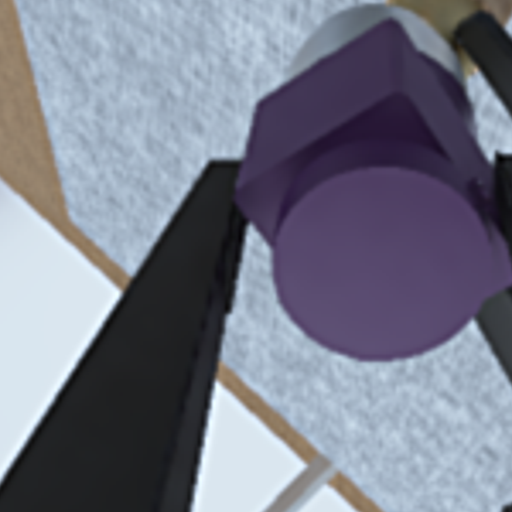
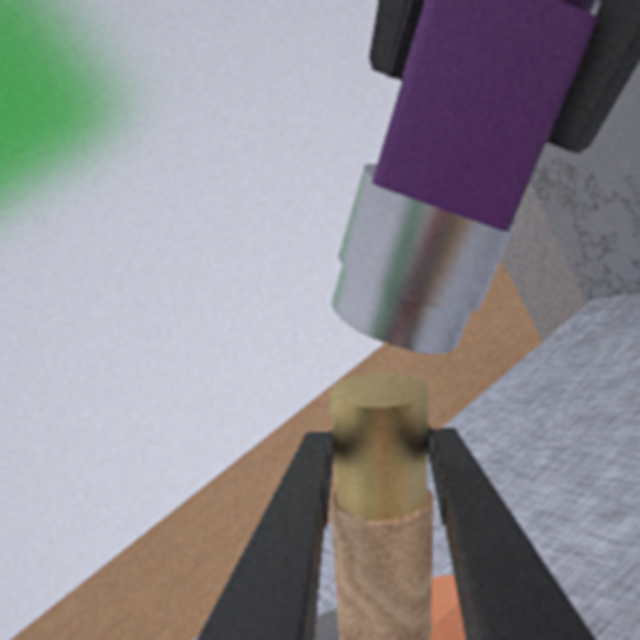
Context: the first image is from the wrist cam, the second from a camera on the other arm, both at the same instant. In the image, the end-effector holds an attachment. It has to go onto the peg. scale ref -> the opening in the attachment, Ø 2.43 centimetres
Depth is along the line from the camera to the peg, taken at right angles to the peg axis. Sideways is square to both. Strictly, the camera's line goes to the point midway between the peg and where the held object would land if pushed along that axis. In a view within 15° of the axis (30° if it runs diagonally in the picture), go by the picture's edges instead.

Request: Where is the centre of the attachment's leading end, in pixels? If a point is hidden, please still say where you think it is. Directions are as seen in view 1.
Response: (373, 84)
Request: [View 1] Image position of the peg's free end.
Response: (397, 87)
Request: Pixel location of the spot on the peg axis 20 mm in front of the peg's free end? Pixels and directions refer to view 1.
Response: (365, 135)
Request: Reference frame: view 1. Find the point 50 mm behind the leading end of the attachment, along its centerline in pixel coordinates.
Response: (378, 196)
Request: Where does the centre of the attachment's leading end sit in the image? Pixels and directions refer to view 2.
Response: (394, 322)
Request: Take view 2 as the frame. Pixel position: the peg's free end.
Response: (379, 389)
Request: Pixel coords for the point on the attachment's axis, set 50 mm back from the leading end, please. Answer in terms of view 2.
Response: (483, 73)
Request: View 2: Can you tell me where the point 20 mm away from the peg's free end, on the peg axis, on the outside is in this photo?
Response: (377, 300)
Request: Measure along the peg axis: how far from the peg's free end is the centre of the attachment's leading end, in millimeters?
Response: 13.5 mm
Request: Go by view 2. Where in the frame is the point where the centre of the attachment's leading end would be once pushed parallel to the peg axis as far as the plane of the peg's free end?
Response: (395, 379)
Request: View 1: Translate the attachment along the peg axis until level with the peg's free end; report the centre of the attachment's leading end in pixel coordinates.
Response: (394, 53)
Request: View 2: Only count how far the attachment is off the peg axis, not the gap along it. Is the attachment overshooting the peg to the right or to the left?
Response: right
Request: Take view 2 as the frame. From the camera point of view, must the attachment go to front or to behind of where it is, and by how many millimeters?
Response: To front, 6.0 mm
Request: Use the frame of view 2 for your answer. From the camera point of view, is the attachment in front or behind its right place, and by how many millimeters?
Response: Behind, 6.0 mm
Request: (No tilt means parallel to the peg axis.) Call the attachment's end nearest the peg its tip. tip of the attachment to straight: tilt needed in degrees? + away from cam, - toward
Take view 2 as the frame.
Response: -5°
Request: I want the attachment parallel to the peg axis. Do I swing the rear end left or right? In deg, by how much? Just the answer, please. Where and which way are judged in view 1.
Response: left, 12°
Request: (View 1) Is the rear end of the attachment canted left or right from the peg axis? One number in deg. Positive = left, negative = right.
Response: -12
